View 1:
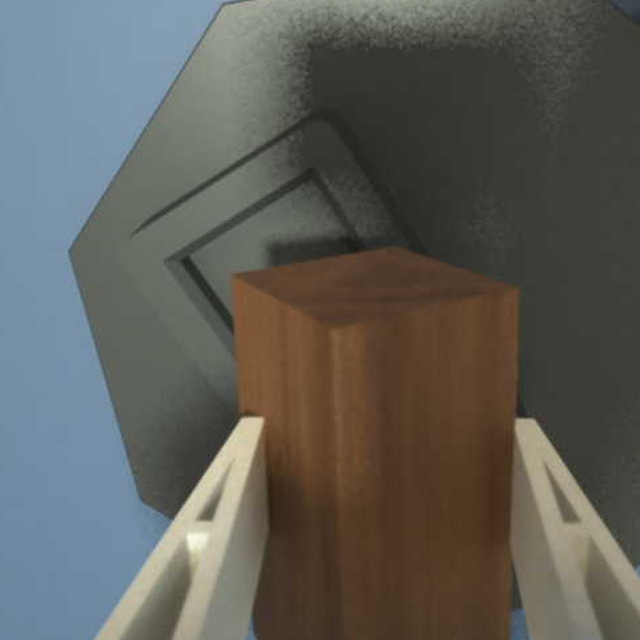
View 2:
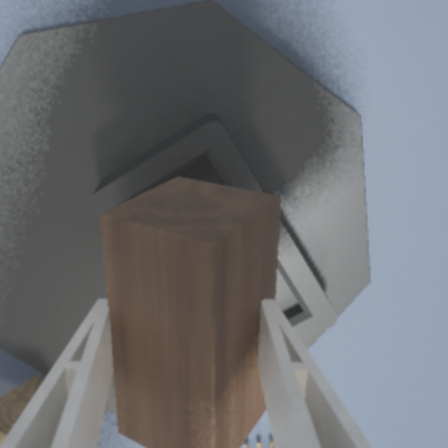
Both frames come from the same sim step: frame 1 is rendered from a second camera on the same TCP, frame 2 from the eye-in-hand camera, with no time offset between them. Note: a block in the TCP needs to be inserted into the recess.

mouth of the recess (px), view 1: (334, 356)
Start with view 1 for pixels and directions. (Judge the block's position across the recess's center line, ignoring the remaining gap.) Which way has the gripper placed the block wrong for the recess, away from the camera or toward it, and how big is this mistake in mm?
Away from the camera, 3.1 mm.
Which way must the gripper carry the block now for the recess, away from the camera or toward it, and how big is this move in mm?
Toward the camera, 3.1 mm.
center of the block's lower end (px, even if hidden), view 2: (226, 293)
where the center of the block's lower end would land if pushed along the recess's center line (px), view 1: (332, 371)
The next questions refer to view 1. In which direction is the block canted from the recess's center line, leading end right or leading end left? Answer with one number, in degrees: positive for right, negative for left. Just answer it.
-32
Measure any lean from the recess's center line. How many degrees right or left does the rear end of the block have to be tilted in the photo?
32° left.
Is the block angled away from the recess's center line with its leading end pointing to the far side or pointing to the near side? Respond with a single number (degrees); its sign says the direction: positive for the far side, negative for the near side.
+10
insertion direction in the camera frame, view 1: [0.02, -0.31, 0.95]
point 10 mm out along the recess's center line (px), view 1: (331, 380)
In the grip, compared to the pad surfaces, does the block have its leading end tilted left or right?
left
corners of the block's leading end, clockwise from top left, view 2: (181, 178), (280, 197), (268, 401), (184, 366)
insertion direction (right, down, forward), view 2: [0.01, -0.32, 0.95]
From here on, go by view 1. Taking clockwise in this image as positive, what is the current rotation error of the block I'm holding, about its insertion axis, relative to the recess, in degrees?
+32°
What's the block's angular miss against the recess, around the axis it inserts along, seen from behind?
32 degrees clockwise
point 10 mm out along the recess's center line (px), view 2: (220, 277)
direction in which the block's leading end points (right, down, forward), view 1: [-0.54, -0.21, 0.82]
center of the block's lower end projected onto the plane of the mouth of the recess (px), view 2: (219, 253)
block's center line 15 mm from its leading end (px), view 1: (373, 479)
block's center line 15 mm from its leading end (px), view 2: (194, 321)
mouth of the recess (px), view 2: (218, 262)
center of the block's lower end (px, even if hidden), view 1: (322, 439)
